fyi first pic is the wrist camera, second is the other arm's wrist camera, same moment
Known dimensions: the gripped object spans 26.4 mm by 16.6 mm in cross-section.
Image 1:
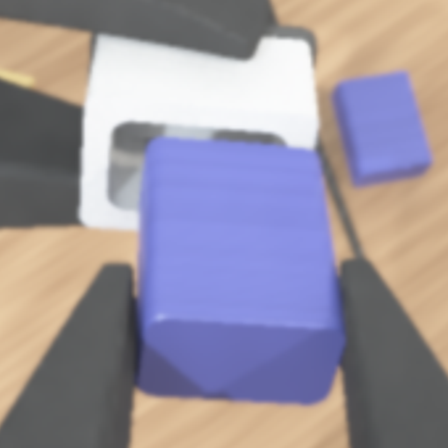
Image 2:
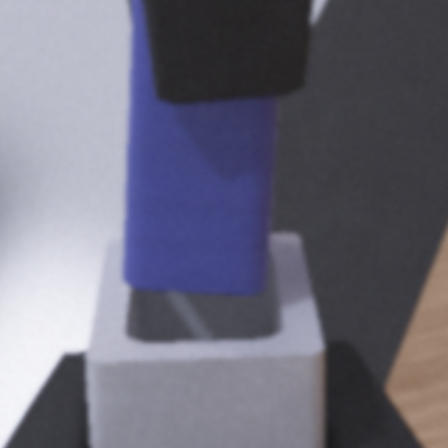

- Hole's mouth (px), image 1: (195, 172)
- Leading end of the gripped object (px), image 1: (227, 181)
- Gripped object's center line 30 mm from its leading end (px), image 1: (238, 336)
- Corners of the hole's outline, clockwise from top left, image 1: (110, 118), (291, 133), (276, 222), (105, 209)
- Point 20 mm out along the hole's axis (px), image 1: (192, 259)
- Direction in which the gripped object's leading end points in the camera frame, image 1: [-0.04, -0.60, 0.80]
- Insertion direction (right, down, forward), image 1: [0.01, -0.53, 0.85]
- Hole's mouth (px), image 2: (203, 290)
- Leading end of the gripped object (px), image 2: (197, 255)
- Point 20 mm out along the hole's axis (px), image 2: (198, 127)
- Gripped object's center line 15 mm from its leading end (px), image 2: (204, 135)
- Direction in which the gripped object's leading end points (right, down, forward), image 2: [-0.05, 0.97, 0.22]
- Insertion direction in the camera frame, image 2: [0.03, 0.96, 0.28]
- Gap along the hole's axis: 2.3 mm
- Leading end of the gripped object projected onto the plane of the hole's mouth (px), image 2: (198, 273)
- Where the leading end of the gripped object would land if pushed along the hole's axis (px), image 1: (228, 171)

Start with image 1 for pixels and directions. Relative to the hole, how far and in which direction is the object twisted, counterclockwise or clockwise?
It's twisted 2° clockwise.

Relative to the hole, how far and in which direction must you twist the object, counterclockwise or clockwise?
Twist it 2° counterclockwise.

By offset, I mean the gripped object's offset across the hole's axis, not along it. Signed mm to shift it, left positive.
5.0 mm

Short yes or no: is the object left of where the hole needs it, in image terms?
No

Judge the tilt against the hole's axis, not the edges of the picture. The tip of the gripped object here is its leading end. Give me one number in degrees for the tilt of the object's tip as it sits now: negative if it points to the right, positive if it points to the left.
+3°

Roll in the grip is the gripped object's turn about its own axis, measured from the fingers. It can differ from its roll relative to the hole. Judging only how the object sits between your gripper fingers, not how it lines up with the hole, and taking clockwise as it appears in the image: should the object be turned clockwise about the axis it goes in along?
No

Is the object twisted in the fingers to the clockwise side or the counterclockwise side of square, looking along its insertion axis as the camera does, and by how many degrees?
the clockwise side, 10 degrees

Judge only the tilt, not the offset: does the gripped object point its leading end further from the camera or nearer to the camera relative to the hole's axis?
Nearer

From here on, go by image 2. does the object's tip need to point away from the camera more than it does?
yes

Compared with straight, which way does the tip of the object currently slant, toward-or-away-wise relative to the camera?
Toward the camera
